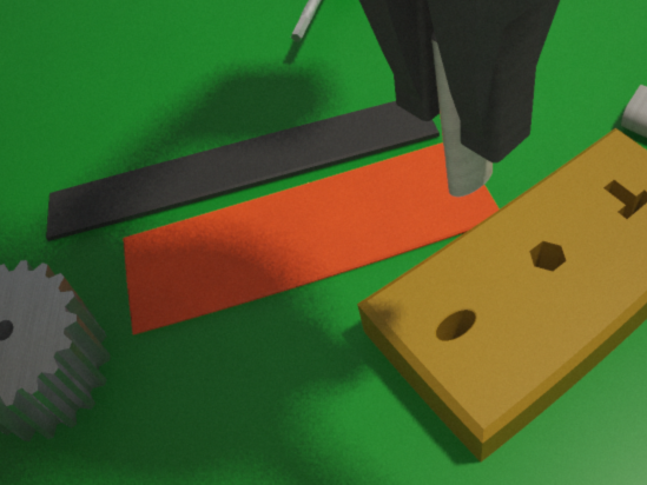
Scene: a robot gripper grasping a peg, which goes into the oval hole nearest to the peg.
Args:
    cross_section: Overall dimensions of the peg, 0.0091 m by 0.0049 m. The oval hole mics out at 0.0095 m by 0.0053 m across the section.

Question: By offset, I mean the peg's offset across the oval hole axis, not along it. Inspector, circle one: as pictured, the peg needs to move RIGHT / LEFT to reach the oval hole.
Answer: Left
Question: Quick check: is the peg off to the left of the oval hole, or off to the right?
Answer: It's off to the right.
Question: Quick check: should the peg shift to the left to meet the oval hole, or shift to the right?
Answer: It should shift to the left.
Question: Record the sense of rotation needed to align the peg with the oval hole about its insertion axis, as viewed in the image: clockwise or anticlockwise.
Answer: clockwise
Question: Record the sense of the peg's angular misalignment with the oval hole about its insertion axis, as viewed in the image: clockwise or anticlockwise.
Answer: anticlockwise
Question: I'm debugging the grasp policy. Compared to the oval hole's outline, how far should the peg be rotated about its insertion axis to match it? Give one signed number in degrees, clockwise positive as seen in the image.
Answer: 9.0°
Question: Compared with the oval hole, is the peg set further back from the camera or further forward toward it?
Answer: Further back
